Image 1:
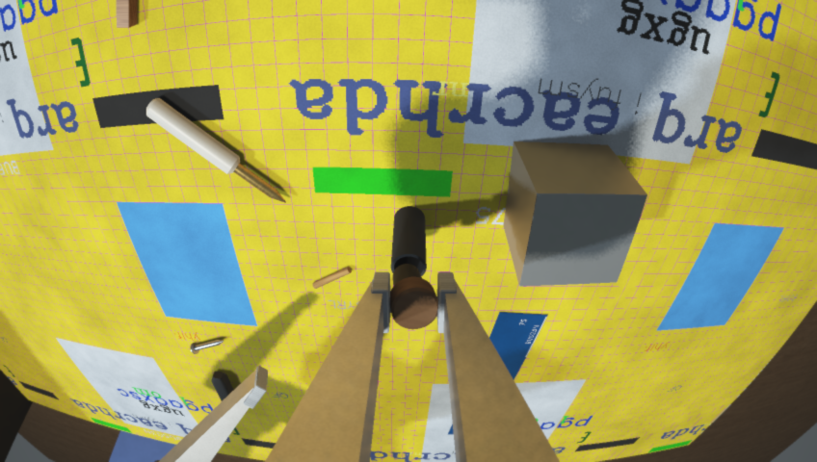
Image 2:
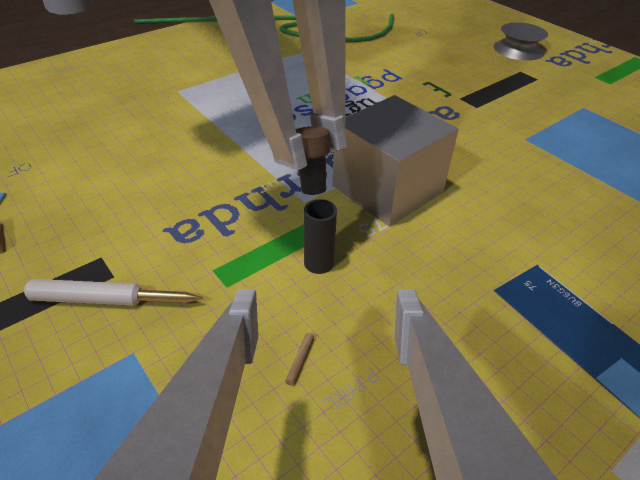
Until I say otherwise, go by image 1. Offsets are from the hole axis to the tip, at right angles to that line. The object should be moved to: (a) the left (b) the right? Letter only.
b
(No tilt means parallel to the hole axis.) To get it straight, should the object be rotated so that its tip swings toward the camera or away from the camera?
Toward the camera
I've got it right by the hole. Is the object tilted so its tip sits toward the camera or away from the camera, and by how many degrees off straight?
Tip away from the camera, 17°
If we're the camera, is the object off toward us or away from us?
toward us
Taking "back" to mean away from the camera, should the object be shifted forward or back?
back
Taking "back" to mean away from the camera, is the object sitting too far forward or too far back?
too far forward
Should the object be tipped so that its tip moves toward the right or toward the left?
Its tip should move toward the right.
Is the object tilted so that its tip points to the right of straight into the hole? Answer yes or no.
no
